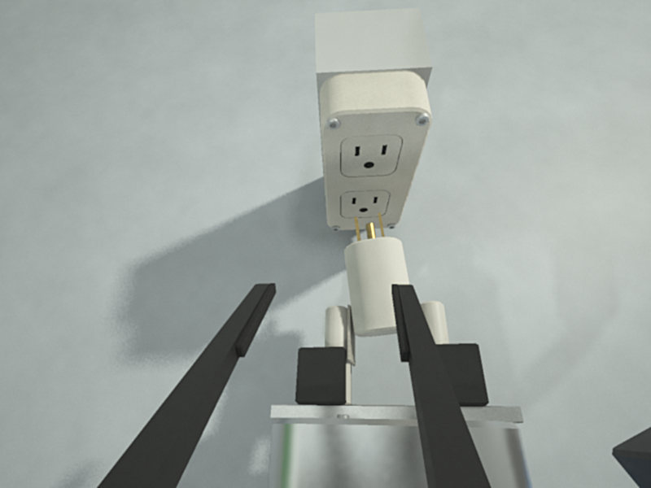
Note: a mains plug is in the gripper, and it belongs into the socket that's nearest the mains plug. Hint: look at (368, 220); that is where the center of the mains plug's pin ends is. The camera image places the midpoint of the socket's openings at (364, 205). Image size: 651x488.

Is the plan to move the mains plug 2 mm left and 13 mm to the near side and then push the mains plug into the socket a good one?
Not yet. That move goes the wrong way. Swing the mains plug's back end 3° left and 6° to the near side, pivoting on its tip. Twist it 10° clockwise, as seen from its back end. Move the mains plug 2 mm left and 13 mm to the far side. Then slide it straight in.
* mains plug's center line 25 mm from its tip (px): (375, 263)
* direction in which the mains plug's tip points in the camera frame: [-0.10, -0.94, 0.33]
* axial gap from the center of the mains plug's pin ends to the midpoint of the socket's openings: 17 mm
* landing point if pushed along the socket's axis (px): (366, 193)
